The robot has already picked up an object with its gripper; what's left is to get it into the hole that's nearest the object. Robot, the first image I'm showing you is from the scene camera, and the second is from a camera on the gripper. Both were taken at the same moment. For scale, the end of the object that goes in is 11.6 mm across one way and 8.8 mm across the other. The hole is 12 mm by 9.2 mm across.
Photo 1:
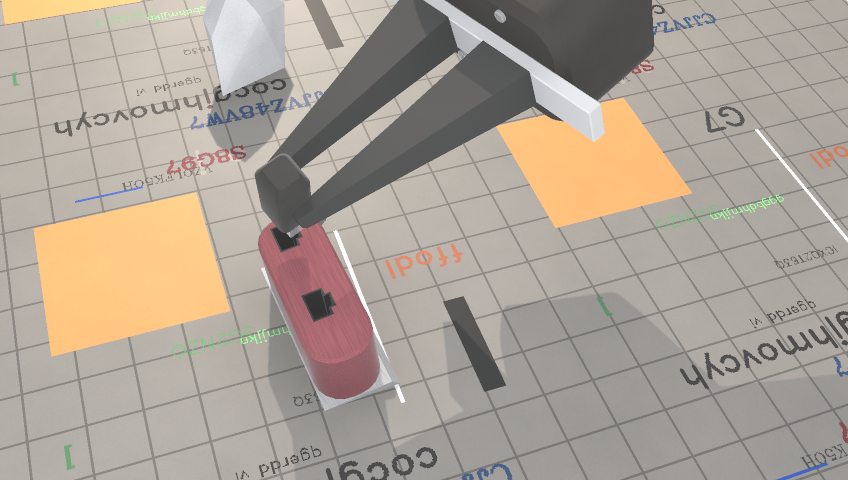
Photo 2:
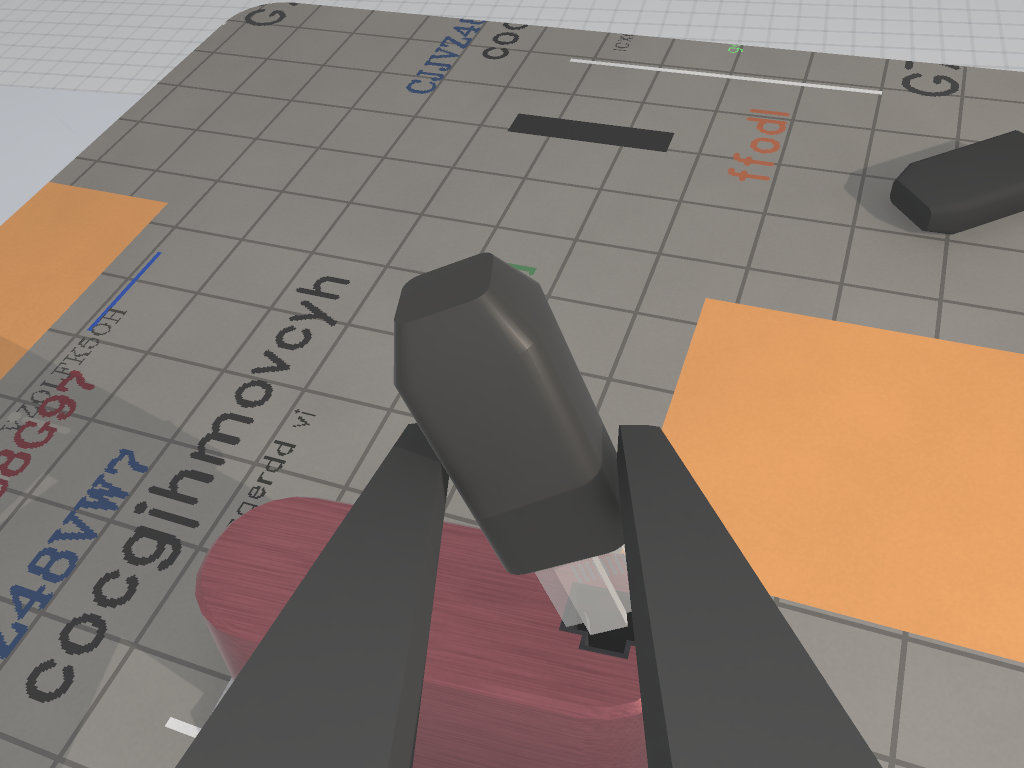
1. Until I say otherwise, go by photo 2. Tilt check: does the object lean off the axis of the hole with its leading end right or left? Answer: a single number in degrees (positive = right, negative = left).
20
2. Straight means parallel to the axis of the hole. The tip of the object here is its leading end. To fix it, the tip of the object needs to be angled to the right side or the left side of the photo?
It needs to be angled to the left side.
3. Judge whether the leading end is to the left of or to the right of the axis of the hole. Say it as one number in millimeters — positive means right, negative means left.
-1
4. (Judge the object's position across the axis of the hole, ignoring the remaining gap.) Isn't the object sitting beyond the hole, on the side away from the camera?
No
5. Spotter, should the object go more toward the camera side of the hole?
No
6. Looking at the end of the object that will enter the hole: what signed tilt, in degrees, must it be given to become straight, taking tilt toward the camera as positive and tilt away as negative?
-4°
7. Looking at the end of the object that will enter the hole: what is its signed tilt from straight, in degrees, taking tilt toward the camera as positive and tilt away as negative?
4°
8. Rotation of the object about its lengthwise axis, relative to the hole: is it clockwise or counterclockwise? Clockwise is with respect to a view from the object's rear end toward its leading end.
Counterclockwise
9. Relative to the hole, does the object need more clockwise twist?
Yes.
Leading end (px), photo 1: (288, 222)
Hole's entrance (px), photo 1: (285, 236)
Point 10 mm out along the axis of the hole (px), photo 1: (280, 221)
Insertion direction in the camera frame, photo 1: [0.06, 0.60, 0.79]
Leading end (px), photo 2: (607, 598)
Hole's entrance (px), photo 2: (612, 615)
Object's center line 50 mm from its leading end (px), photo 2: (448, 295)
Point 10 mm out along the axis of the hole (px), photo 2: (613, 571)
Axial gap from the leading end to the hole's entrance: 8 mm
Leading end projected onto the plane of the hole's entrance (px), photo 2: (607, 632)
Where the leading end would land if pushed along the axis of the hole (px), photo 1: (291, 234)
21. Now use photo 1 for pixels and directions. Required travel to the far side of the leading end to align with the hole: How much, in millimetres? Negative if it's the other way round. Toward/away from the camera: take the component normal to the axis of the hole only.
0
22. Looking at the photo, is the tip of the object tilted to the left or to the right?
To the left.
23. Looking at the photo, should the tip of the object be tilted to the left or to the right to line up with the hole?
To the right.
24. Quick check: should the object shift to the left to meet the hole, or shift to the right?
It should shift to the left.
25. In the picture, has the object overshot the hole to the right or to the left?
It has overshot to the right.
